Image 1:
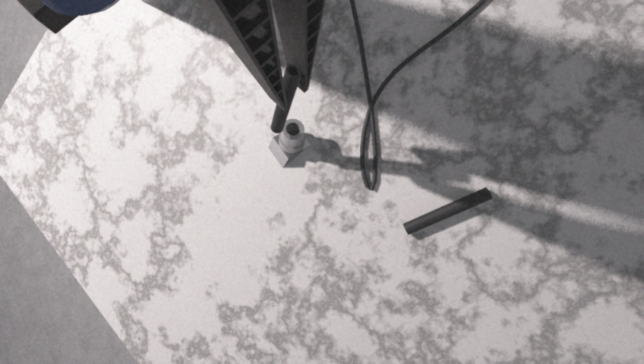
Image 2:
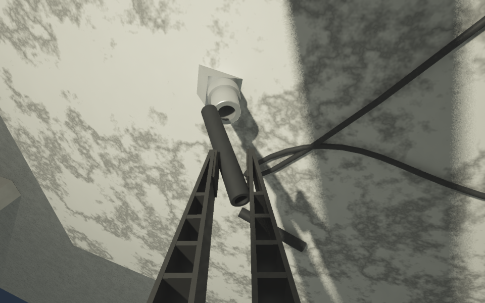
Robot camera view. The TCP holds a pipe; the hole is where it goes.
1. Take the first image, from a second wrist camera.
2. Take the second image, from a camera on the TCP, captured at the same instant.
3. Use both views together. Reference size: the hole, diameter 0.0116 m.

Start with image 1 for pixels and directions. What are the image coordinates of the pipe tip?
(276, 127)

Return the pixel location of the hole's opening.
(293, 129)

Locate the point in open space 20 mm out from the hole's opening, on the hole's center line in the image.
(294, 117)

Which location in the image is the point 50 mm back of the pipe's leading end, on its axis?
(288, 89)

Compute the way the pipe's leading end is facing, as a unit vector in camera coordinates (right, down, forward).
[-0.28, 0.33, 0.90]

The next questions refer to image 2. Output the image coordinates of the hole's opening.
(226, 113)

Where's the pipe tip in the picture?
(209, 111)

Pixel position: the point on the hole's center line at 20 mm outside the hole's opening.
(229, 132)

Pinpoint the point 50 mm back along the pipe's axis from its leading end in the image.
(231, 171)

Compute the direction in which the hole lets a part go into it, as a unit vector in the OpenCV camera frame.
[-0.12, -0.66, 0.74]

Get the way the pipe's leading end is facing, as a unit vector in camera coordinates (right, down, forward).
[-0.28, -0.67, 0.68]

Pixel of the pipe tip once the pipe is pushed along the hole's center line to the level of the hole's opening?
(208, 105)

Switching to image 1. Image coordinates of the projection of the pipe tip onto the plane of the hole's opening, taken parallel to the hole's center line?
(277, 131)

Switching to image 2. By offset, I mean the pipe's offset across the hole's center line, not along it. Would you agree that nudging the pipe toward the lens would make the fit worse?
Yes

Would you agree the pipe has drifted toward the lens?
Yes

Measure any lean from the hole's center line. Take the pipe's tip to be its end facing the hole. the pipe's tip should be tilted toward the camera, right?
no

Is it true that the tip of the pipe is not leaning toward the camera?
No

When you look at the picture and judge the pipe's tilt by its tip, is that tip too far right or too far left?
The tip is too far left.

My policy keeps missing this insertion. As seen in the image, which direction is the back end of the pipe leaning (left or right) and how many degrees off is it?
Right, 9 degrees

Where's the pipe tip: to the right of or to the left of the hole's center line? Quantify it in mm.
Left, 10.6 mm

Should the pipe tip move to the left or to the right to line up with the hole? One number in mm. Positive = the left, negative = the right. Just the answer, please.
-10.6
